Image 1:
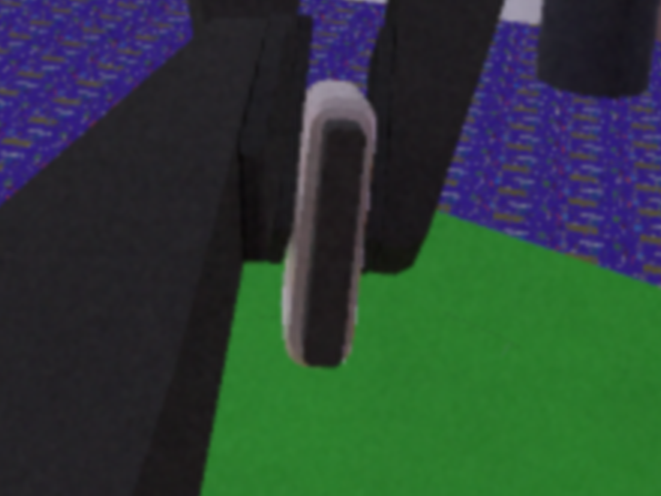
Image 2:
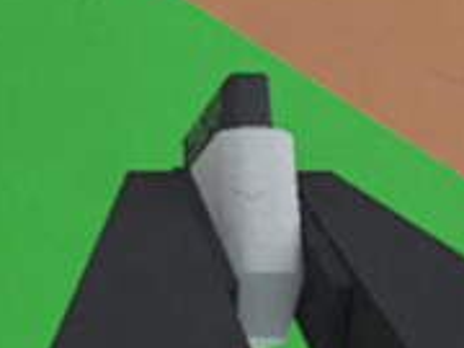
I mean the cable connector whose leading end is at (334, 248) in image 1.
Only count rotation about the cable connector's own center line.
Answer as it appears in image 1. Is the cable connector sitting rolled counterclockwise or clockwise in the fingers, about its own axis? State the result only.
Counterclockwise
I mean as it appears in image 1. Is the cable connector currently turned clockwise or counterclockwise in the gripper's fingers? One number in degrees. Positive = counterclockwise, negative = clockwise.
2
